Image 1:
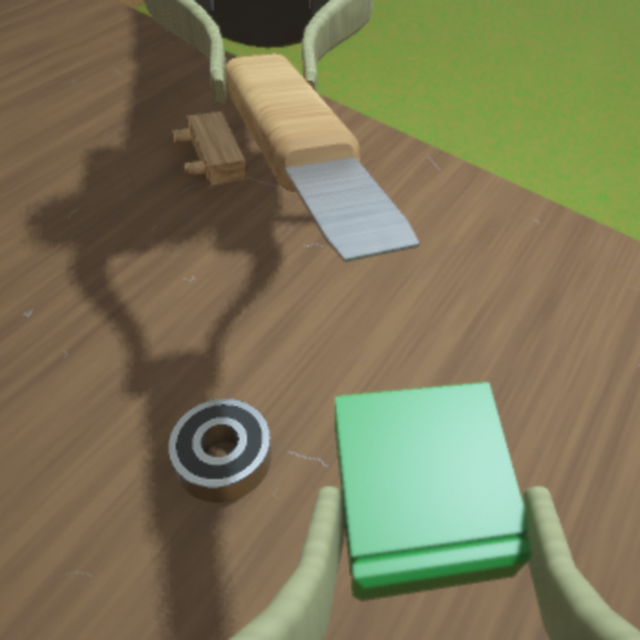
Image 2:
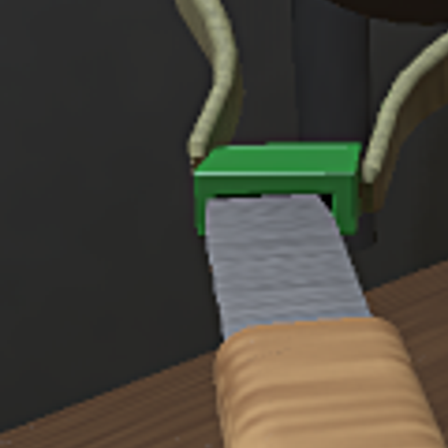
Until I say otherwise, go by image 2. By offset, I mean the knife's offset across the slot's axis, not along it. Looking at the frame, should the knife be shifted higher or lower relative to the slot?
Lower
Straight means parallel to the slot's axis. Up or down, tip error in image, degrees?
Up 15°
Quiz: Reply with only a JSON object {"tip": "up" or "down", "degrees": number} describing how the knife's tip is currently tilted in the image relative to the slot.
{"tip": "up", "degrees": 15}
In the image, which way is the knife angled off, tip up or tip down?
Tip up
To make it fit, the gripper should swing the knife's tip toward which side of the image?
Right
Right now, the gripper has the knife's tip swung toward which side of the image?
Left
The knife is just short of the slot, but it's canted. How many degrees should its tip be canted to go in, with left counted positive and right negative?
-12°
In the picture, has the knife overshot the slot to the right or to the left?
It has overshot to the right.
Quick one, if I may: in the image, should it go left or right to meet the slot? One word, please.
left
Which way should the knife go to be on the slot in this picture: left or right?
left
